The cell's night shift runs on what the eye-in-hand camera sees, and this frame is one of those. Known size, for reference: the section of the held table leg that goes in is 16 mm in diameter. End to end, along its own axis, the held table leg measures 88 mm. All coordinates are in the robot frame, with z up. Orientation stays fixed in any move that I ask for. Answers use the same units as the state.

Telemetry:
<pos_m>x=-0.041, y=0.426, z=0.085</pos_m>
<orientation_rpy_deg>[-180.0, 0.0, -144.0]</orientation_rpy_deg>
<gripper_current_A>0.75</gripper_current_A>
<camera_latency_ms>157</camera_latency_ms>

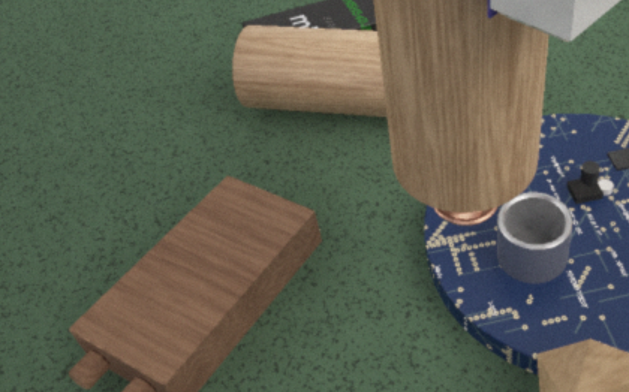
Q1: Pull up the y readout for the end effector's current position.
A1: 0.426

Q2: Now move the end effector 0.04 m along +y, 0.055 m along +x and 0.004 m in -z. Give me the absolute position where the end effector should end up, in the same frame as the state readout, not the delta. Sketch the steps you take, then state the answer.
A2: Now at x=-0.041, y=0.426, z=0.085
Move by x=0.055, y=0.040, z=-0.004
x: -0.041 + 0.055 = 0.014
y: 0.426 + 0.040 = 0.466
z: 0.085 - 0.004 = 0.081
=> x=0.014, y=0.466, z=0.081
